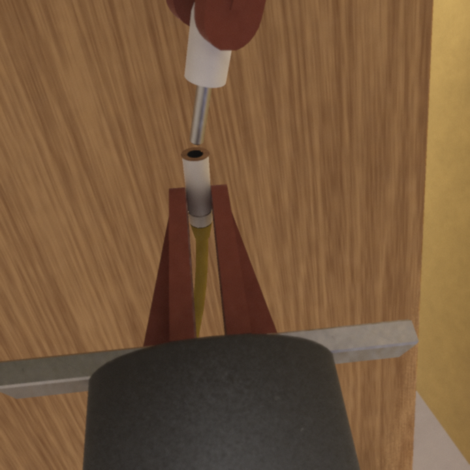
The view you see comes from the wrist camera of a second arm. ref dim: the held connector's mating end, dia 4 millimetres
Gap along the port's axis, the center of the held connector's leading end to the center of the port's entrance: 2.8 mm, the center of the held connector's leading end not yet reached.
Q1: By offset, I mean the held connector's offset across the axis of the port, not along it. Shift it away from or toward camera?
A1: Toward
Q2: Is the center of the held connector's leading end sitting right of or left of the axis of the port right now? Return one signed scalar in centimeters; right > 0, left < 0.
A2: 0.1
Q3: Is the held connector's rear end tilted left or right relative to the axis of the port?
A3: right
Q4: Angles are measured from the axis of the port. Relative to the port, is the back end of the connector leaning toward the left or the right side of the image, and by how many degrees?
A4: Toward the right side, 11 degrees
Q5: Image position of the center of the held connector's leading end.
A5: (196, 142)
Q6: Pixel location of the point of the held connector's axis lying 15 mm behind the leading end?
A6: (203, 90)
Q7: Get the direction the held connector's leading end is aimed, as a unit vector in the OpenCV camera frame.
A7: [-0.18, 0.73, 0.66]
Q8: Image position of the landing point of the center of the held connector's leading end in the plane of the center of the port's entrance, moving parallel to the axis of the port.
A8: (196, 151)
